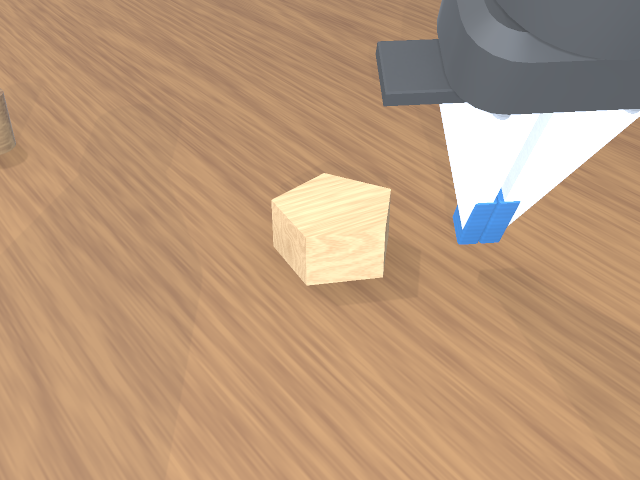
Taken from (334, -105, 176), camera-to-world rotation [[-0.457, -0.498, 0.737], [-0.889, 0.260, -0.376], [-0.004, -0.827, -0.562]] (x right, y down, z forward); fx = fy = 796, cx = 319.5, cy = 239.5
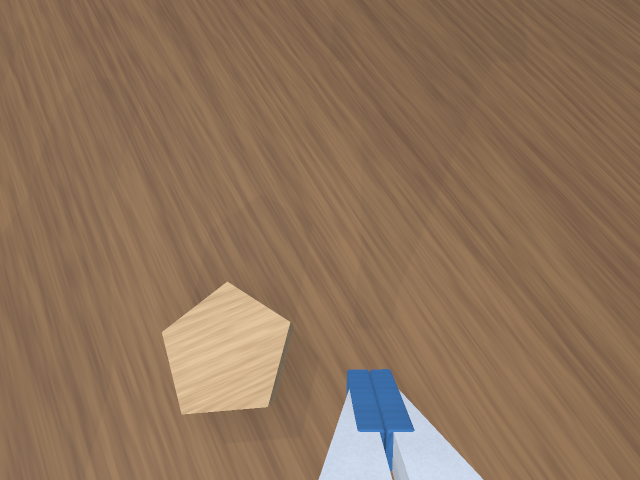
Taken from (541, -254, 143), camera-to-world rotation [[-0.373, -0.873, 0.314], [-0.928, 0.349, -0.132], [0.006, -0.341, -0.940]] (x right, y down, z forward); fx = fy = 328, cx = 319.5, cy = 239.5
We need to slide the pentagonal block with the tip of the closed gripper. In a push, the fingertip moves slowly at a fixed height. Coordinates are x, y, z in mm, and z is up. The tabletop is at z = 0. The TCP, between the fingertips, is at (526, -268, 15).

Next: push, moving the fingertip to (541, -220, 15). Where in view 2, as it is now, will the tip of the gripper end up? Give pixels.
(229, 396)

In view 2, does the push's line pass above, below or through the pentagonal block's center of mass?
Below it

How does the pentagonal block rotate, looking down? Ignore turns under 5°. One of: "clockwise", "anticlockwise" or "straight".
clockwise

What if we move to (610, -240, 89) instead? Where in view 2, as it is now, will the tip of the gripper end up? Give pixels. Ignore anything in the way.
(141, 71)

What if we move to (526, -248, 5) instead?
(317, 403)

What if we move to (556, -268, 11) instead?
(335, 308)
